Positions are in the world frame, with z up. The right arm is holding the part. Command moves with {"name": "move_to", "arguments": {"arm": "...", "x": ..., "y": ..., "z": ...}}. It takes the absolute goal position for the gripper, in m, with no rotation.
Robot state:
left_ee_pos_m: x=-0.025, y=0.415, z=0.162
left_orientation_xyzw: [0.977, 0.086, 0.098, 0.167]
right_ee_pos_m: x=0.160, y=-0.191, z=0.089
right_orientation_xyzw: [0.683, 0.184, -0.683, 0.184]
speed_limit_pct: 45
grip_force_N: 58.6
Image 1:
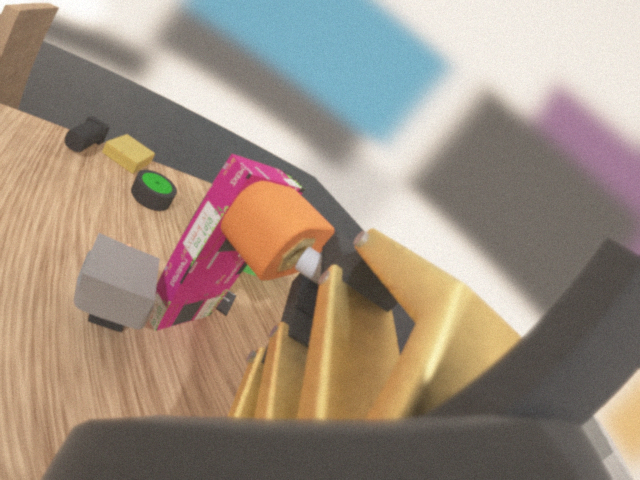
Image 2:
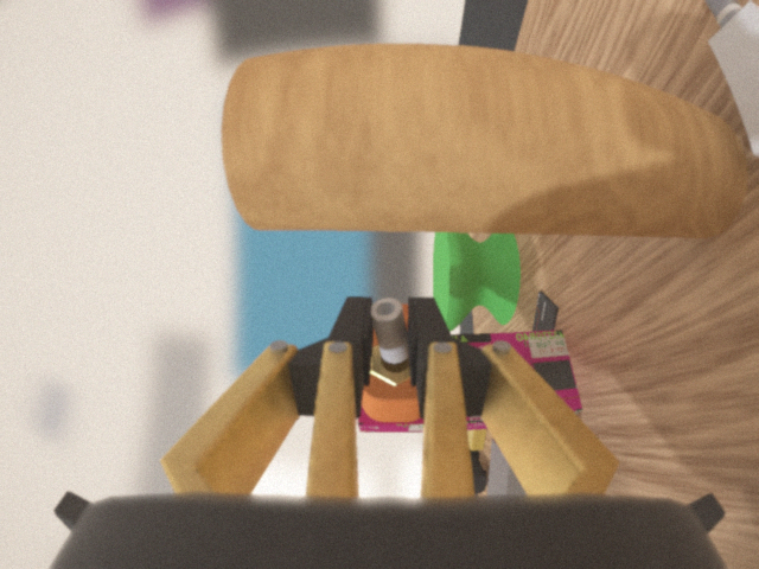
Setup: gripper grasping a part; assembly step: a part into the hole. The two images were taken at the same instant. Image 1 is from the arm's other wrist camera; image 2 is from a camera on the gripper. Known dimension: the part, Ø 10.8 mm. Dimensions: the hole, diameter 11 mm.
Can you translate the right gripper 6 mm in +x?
{"name": "move_to", "arguments": {"arm": "right", "x": 0.166, "y": -0.191, "z": 0.089}}
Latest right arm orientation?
[0.683, 0.184, -0.683, 0.184]
